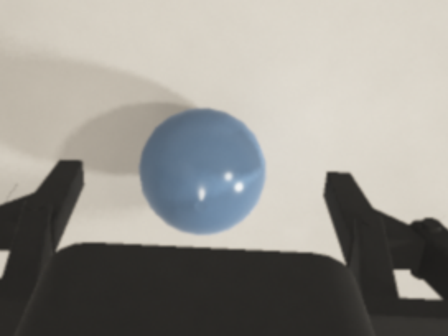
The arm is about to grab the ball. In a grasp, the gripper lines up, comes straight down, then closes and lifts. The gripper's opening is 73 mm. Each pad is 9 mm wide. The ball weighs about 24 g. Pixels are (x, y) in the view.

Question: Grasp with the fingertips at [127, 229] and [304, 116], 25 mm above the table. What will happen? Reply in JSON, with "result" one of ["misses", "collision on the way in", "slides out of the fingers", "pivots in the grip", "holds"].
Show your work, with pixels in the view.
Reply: Way in: clear.
The fingers overlap it by 17 mm from their tips.
Width at the pads: 41 mm
Once gripped, the pads press on it about 10° from head-on.
Weight: about 24 g
Center of mass: [202, 170], 2 mm horizontally from the middle of where it's gripped
The pads can hold that.
Answer: {"result": "holds"}
